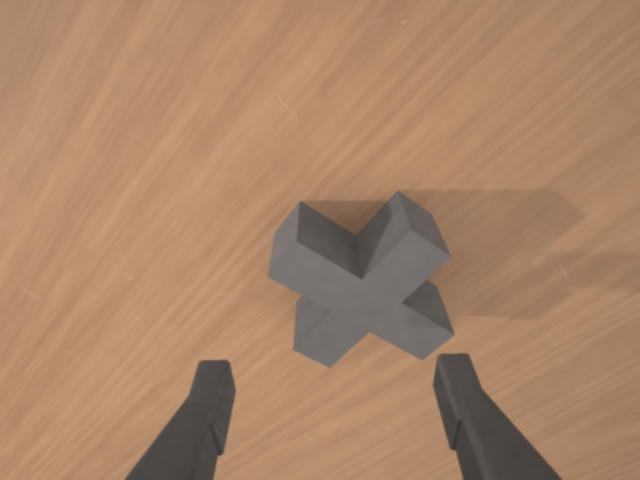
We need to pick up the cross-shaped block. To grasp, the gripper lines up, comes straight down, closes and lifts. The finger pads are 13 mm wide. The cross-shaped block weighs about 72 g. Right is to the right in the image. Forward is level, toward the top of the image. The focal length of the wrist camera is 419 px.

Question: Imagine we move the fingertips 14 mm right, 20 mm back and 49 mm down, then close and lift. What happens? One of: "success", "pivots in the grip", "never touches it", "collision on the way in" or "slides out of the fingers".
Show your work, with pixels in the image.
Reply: Open fingertips: [289, 316] and [434, 312]
Their height above the table: 17 mm
Way in: a finger hits the cross-shaped block at [454, 334].
Answer: collision on the way in
